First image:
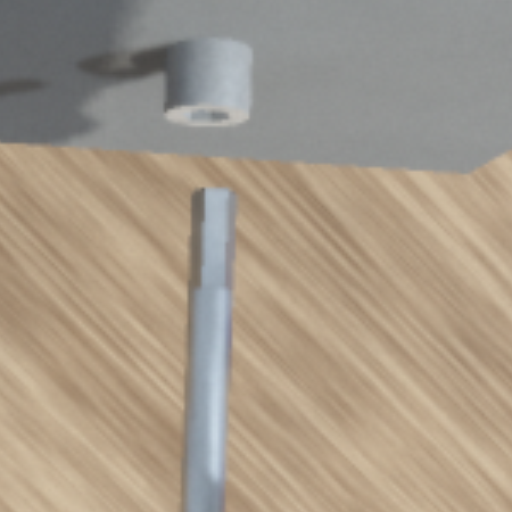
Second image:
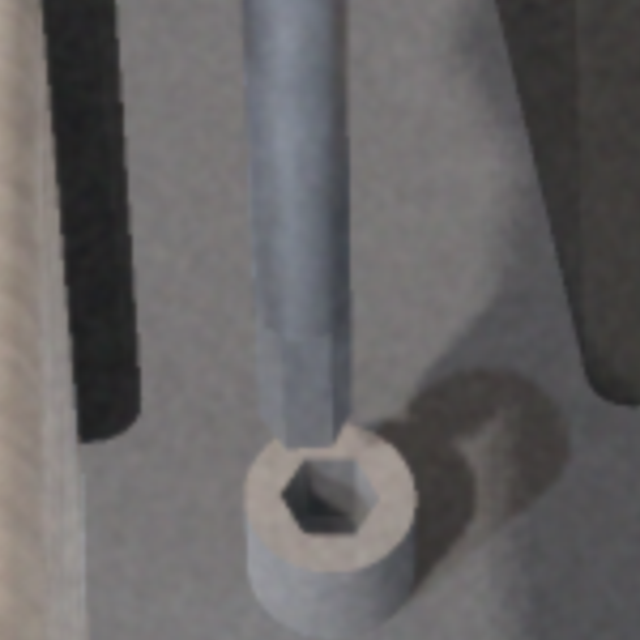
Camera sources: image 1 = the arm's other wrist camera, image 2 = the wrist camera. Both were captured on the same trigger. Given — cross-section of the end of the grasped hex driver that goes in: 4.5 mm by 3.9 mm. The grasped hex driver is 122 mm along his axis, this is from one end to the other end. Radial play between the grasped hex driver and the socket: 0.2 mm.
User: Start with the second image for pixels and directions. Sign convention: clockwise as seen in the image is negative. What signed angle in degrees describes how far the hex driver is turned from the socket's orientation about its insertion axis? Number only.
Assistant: 7
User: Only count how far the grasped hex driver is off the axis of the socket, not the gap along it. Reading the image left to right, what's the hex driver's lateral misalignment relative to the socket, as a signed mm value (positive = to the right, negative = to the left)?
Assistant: -1.1 mm
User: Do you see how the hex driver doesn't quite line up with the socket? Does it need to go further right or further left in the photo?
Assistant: It needs to go further right.
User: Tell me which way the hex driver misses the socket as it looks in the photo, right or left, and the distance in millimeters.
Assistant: Left, 1.1 millimeters
